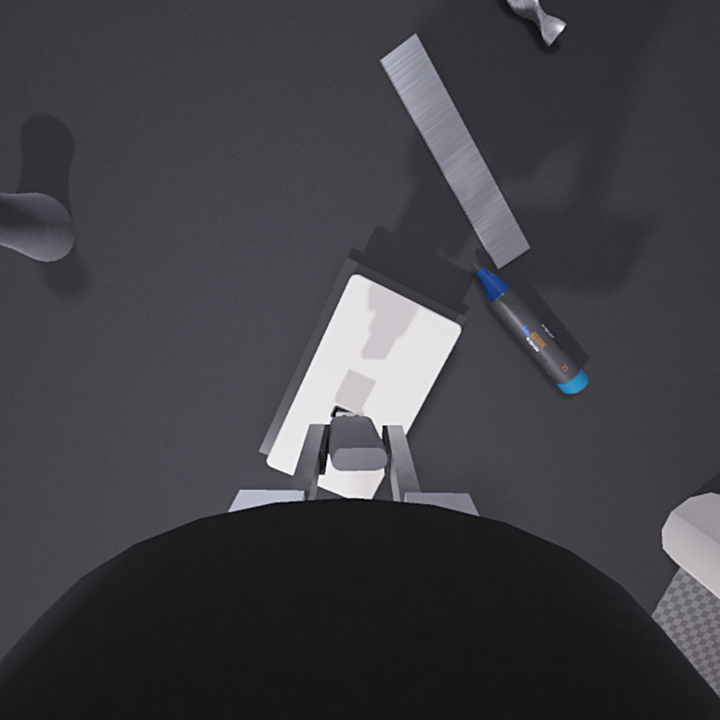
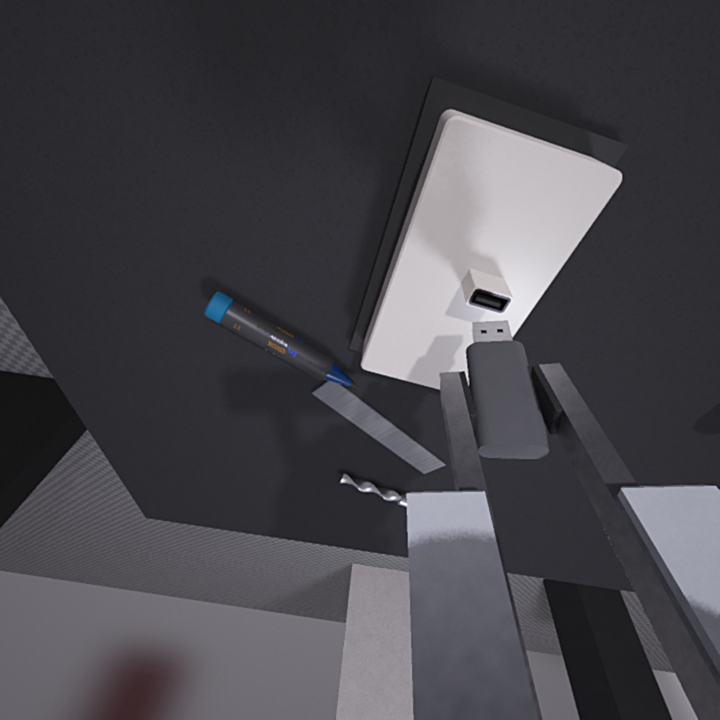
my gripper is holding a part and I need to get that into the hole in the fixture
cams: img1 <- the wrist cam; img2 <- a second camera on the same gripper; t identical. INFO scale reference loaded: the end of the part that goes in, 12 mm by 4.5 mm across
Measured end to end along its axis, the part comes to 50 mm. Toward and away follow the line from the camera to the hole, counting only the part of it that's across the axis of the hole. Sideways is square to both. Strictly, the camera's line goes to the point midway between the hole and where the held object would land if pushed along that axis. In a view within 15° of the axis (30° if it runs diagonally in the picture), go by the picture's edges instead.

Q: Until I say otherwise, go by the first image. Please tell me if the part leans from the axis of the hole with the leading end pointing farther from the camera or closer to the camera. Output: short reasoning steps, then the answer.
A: Leading end at [349, 417]
50 mm back along its center line: [359, 459]
If it were straight, that would be at [350, 476]
The difference has a component of 16.0 px closer to the camera
At about 3.02 px/mm, that's 16.0 / 3.02 = 5.3 mm
Its tail end leans asin(5.3 / 50) = 6° that way, so its leading end points farther from the camera
Final answer: farther
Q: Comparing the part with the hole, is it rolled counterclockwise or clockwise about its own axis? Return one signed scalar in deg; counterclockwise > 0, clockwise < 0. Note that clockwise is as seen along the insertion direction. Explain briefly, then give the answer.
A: Across its leading end, its midline runs from [336, 417] to [363, 417]
Matched to the hole, that would run from [337, 411] to [361, 422]
So it's rolled about 24° counterclockwise
Final answer: 24
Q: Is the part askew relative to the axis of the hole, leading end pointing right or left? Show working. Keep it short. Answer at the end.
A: Leading end at [349, 417]
50 mm back along its center line: [359, 459]
If it were straight, that would be at [350, 476]
The difference has a component of 8.6 px right
At about 3.3 px/mm, that's 8.6 / 3.3 = 2.6 mm
Its tail end leans asin(2.6 / 50) = 3° that way, so its leading end points left
Final answer: left
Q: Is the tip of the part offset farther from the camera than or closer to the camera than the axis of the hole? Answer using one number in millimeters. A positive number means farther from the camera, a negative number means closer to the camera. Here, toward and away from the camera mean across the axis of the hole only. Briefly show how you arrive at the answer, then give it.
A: The first image: leading end at [349, 417], hole at [345, 416]
The second image: leading end at [489, 325], hole at [489, 301]
Let g be the gap along the axis, d the offset away from the first image's camera, and s the offset to the right in the first image
s ≈ 1.7 mm
In the first image it looks 0.3 mm out along the axis: 0.35 g + 0.94 d - 0.01 s = 0.3
In the second image it looks 8.1 mm out along the axis: 0.54 g - 0.8 d - 0.27 s = 8.1
Solving: g = 10.5 mm, d = -3.6 mm
Final answer: -3.6
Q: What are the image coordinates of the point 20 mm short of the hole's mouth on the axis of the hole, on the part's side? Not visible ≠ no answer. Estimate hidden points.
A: [345, 433]
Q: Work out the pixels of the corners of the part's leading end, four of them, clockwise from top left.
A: [336, 412], [363, 412], [363, 422], [336, 422]
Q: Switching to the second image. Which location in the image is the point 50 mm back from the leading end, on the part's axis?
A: [512, 450]
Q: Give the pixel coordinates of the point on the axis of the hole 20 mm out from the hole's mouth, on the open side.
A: [500, 332]
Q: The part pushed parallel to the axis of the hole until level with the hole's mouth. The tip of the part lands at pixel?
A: [484, 309]
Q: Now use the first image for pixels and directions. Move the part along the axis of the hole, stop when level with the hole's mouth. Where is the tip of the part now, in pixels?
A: [349, 409]
